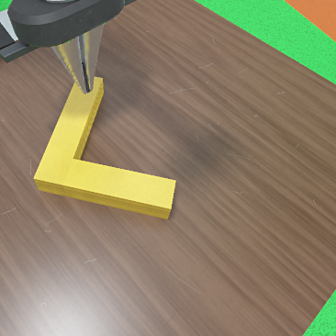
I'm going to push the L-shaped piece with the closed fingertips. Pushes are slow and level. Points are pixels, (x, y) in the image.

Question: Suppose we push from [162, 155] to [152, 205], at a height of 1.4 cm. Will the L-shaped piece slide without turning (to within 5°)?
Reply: No.
